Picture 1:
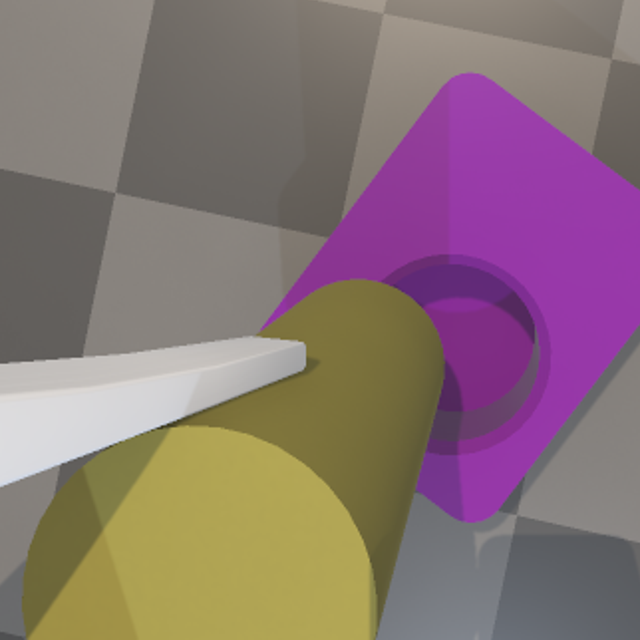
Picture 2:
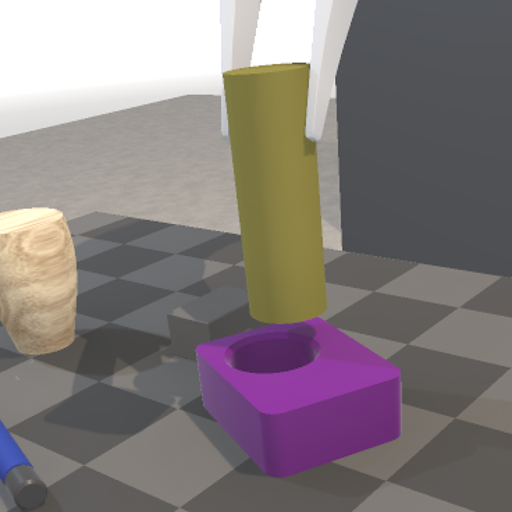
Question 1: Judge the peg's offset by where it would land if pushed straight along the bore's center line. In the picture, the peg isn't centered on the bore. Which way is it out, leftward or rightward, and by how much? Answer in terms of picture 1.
Leftward, 15.1 mm

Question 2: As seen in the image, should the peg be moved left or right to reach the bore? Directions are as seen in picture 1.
Right

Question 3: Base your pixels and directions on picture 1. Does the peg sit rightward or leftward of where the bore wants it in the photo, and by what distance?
Leftward, 15.1 mm
